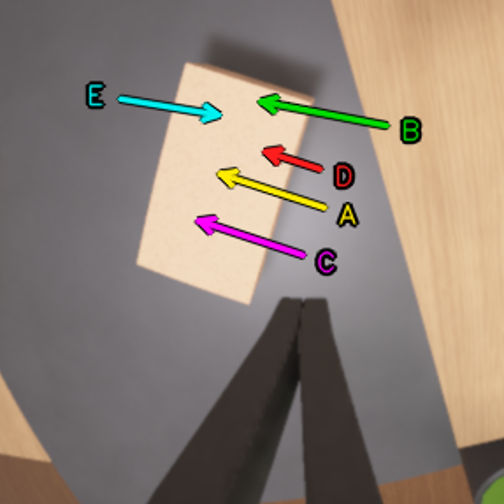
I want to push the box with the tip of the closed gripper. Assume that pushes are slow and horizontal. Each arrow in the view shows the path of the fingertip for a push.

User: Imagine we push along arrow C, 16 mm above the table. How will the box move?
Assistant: It slides, and turns clockwise by about 35° (seen from above).
